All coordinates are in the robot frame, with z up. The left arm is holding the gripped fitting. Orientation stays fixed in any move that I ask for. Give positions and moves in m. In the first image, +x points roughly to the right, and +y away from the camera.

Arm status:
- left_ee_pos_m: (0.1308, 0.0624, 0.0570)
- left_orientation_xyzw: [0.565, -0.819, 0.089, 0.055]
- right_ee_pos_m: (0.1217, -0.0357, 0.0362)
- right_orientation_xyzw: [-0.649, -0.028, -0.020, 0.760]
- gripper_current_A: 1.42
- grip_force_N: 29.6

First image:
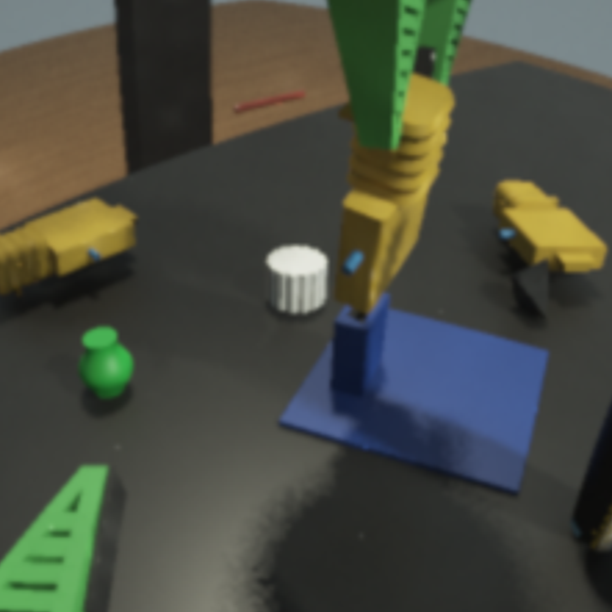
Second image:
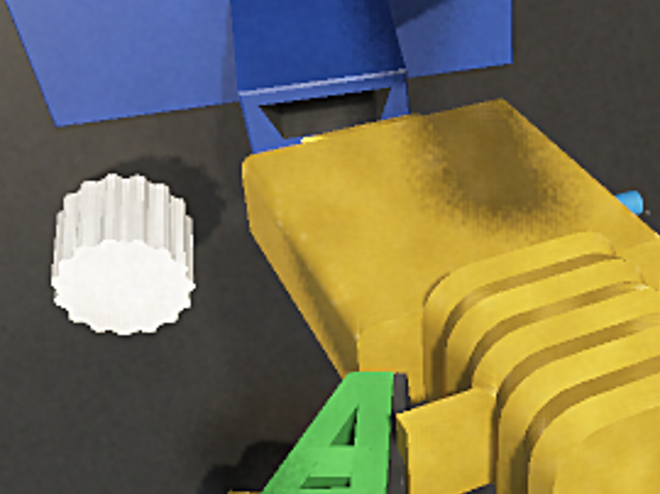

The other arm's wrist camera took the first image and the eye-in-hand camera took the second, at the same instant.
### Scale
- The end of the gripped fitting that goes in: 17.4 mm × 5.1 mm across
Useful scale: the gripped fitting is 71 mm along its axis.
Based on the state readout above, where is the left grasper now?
(0.1308, 0.0624, 0.0570)
